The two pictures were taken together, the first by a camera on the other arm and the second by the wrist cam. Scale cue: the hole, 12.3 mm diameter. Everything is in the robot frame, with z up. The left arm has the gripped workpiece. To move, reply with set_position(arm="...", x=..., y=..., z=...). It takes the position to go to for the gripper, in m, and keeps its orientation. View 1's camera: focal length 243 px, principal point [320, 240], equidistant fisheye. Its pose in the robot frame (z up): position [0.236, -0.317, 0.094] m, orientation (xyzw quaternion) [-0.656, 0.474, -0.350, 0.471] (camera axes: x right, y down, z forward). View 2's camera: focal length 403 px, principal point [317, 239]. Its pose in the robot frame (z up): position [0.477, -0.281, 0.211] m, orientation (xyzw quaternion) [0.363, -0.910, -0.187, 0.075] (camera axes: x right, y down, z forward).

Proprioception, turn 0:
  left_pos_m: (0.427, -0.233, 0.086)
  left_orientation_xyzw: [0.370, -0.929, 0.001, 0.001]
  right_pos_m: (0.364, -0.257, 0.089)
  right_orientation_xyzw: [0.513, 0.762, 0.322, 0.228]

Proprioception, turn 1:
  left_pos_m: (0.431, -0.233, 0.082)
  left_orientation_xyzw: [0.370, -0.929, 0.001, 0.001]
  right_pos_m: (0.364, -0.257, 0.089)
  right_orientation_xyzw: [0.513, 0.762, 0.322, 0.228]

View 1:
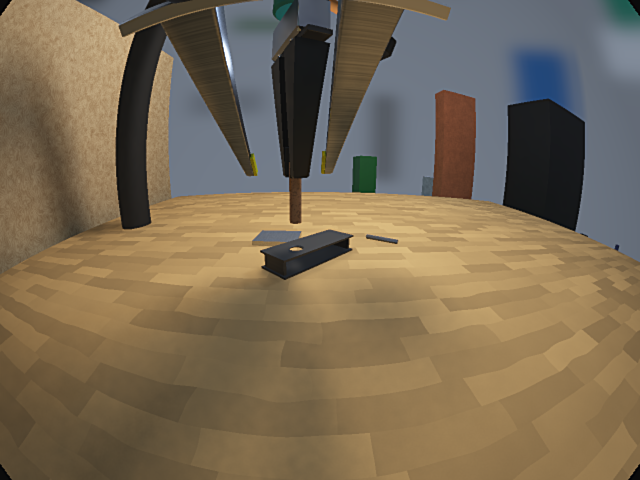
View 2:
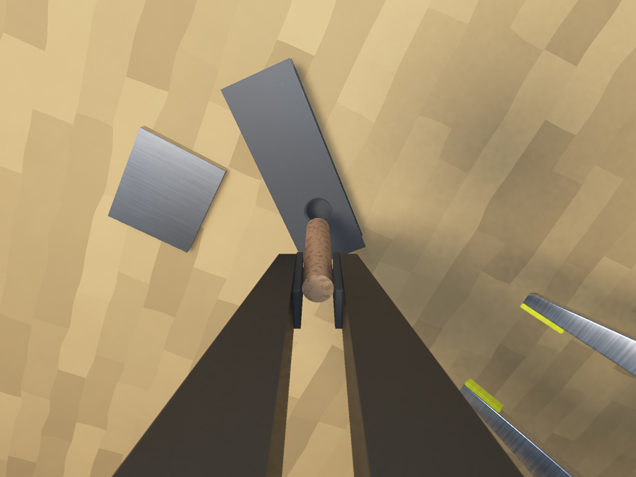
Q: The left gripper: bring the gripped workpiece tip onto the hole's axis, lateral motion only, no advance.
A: set_position(arm="left", x=0.431, y=-0.233, z=0.082)
